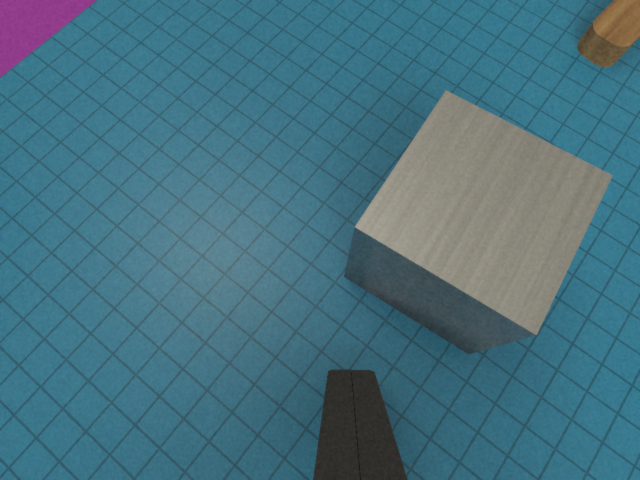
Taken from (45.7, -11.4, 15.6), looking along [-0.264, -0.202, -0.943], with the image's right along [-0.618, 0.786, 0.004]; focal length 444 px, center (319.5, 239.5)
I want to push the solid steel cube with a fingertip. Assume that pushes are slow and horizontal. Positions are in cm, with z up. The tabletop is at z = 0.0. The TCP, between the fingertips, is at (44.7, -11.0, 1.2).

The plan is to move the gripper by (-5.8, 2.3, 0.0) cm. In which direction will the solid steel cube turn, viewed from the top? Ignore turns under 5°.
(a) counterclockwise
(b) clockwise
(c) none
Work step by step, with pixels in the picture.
The push goes from (350, 377) to (508, 279).
In the picture, it goes mostly right.
The center of mass is at (458, 233). Projected to the push's height, it's at (446, 247).
The push's line passes below the center of mass.
Pushing right, below the center of mass, turns it counterclockwise.
Answer: a
